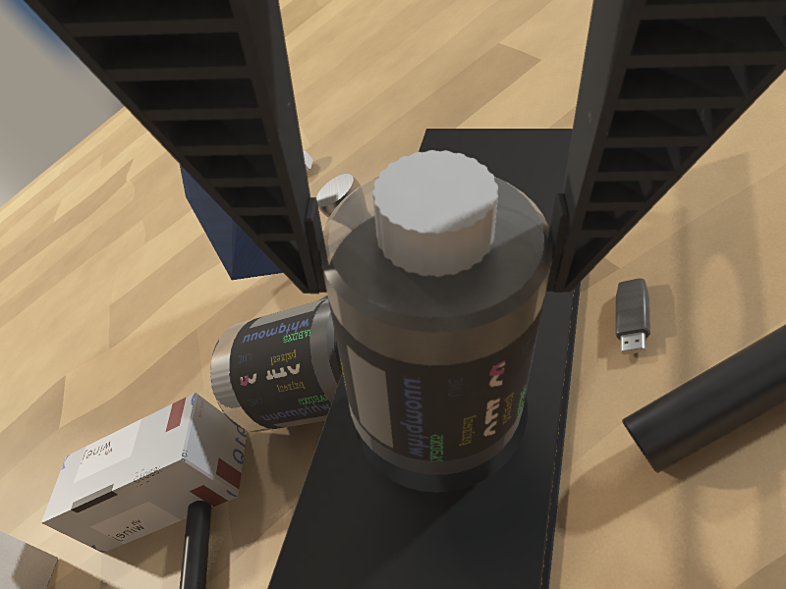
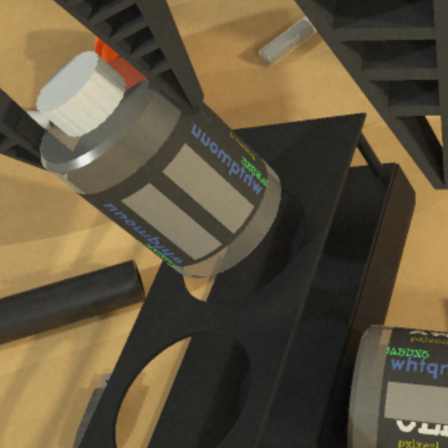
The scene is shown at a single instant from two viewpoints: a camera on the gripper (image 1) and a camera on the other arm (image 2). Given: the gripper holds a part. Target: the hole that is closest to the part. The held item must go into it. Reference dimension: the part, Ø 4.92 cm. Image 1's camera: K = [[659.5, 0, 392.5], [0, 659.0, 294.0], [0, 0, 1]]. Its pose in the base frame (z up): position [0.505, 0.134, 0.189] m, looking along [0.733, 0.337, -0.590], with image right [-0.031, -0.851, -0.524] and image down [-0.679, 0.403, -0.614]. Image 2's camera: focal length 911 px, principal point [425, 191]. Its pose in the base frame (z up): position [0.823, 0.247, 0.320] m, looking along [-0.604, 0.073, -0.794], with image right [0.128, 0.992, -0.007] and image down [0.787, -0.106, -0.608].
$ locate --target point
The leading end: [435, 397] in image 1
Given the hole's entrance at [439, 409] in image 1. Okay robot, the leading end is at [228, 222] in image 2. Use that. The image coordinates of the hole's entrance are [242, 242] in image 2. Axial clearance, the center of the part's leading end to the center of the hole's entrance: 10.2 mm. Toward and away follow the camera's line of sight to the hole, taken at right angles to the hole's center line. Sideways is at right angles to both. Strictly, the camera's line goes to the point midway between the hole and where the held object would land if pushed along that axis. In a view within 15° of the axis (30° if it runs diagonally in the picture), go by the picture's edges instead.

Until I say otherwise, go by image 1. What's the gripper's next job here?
Swing the part's rear end 8.0° left, pivoting on its leading end. Move the part 2 mm away from the camera. Then guide it straight in.
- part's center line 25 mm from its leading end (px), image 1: [435, 346]
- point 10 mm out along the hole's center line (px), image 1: [435, 391]
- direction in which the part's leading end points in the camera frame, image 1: [0.05, 0.64, 0.76]
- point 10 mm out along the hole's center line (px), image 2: [228, 226]
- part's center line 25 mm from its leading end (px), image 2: [182, 182]
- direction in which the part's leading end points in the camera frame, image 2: [0.49, 0.58, 0.65]
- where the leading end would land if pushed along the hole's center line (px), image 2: [242, 239]
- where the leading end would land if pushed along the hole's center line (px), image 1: [440, 414]
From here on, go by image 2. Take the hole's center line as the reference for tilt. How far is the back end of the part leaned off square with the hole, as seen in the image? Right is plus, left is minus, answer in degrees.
-6.7°
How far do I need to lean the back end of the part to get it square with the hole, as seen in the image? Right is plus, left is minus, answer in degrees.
6.7°
